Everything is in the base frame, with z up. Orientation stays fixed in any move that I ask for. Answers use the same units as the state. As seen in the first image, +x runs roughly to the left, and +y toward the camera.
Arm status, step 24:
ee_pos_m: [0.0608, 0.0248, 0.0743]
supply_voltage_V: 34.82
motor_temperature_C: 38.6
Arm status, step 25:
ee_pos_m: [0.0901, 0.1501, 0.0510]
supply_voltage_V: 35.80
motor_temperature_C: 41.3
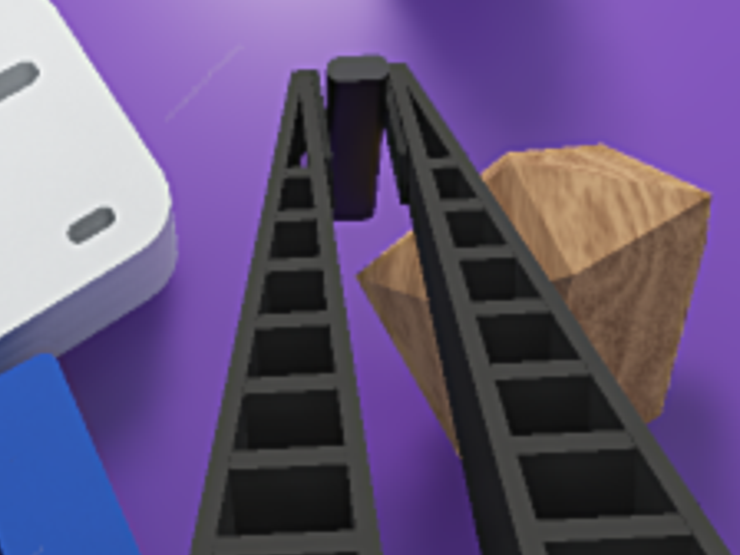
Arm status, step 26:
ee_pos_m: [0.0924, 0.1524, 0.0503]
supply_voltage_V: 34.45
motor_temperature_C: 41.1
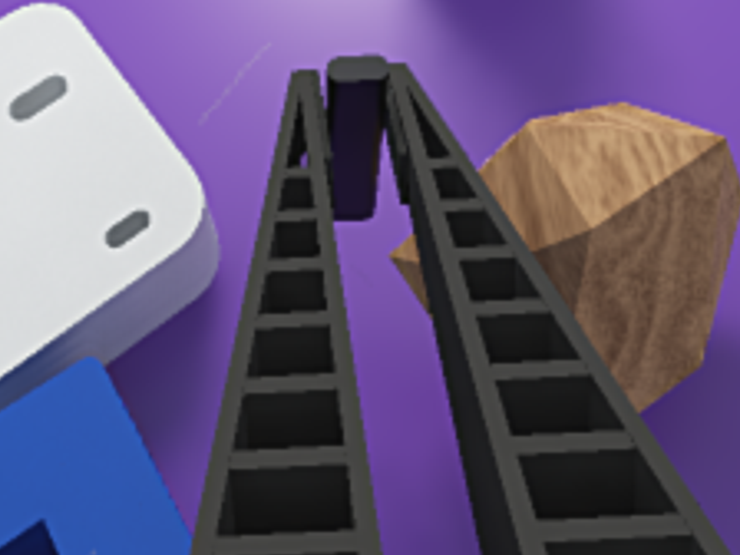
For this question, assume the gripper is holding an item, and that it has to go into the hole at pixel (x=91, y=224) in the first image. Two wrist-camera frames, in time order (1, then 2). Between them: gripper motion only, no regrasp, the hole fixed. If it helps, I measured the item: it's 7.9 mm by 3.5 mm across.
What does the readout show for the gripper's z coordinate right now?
0.0503
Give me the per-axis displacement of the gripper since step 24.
[0.0316, 0.1276, -0.0240]
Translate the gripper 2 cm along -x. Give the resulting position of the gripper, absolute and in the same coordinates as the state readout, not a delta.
[0.0724, 0.1524, 0.0503]
